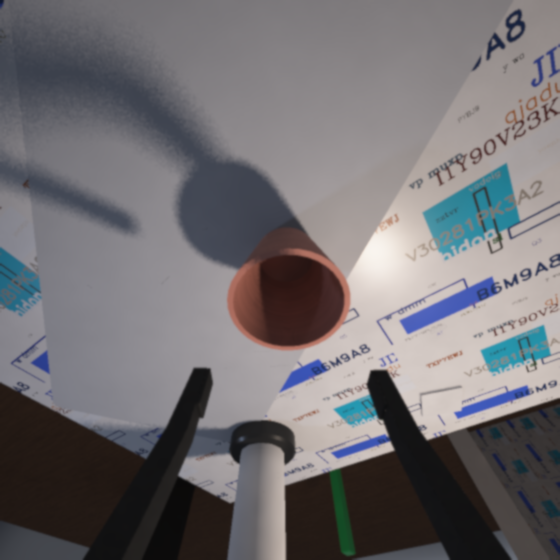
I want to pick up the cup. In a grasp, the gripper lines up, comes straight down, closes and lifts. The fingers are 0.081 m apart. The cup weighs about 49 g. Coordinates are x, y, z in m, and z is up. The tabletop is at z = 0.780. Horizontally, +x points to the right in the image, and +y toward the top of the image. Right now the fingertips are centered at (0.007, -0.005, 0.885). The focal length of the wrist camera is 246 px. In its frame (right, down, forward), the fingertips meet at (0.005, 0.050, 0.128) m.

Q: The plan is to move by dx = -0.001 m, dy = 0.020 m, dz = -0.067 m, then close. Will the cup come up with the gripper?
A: Yes.
